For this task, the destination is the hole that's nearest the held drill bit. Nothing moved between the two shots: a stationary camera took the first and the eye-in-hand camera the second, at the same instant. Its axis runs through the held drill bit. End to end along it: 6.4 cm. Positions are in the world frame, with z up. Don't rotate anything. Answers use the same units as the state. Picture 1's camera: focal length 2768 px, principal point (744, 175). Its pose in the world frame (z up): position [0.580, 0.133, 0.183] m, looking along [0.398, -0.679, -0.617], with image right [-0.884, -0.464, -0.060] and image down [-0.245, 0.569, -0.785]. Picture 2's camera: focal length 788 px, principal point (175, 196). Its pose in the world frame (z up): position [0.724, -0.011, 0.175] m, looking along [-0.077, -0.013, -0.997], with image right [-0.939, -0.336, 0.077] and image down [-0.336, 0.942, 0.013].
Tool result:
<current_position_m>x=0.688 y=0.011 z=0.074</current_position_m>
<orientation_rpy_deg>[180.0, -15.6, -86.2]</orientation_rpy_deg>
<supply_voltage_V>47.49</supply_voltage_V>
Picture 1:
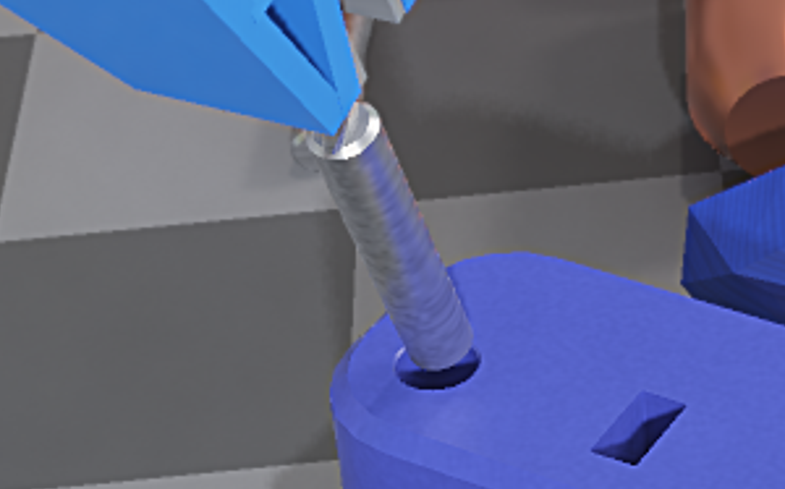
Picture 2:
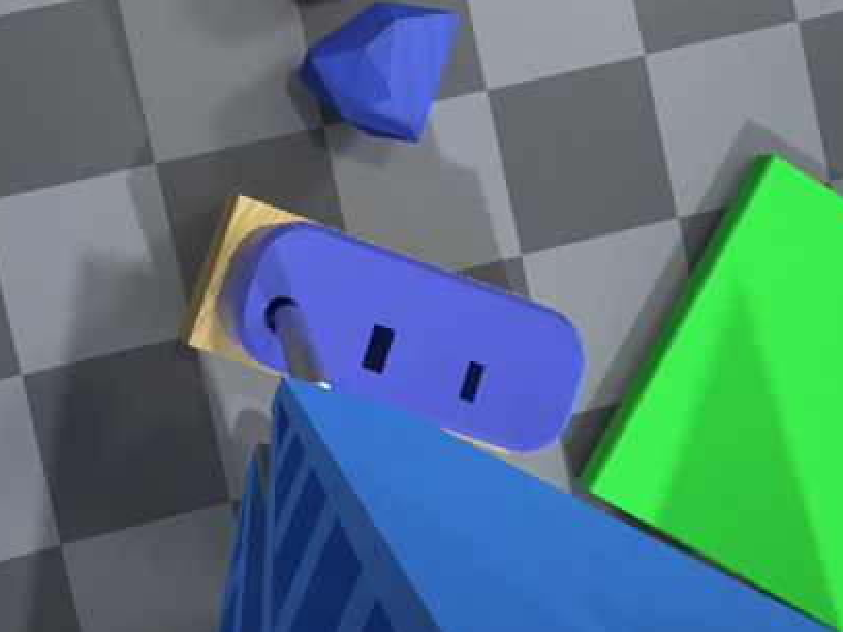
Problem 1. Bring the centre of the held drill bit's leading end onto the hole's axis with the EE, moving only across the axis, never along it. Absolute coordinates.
x=0.689 y=0.011 z=0.074
